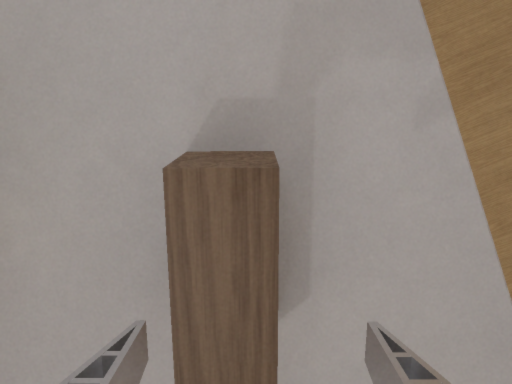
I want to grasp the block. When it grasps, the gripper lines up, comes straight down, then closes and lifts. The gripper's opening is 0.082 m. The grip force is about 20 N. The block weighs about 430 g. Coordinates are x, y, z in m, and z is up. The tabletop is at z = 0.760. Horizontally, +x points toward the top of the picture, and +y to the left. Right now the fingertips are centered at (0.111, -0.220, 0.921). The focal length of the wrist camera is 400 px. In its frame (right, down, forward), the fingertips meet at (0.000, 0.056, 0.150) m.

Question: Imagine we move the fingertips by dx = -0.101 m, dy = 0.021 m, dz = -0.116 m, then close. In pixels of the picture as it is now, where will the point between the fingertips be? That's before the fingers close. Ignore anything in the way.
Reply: (227, 372)

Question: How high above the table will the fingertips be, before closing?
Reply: 0.044 m

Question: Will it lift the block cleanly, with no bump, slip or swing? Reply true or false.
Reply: false

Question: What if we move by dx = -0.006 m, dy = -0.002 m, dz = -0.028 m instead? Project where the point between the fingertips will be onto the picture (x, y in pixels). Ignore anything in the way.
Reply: (260, 316)

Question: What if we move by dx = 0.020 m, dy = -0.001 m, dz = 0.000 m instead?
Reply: (259, 291)

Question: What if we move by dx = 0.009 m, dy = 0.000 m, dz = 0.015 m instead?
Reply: (256, 342)

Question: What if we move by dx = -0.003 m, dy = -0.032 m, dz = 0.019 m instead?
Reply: (354, 381)

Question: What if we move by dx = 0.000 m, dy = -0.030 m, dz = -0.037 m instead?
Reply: (321, 294)

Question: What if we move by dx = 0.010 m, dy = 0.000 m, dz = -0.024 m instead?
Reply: (256, 288)

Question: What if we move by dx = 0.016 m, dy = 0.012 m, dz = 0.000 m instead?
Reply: (222, 301)
